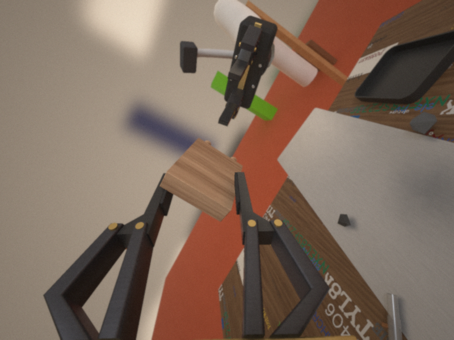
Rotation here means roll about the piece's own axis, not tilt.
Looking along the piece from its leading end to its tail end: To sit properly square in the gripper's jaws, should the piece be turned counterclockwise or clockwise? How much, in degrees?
31 degrees clockwise

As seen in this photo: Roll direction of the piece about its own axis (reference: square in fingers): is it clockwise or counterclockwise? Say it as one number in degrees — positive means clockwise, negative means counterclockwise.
31

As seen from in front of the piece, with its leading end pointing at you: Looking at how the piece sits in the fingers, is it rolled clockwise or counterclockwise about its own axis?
counterclockwise

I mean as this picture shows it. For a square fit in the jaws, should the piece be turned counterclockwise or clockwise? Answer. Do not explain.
counterclockwise
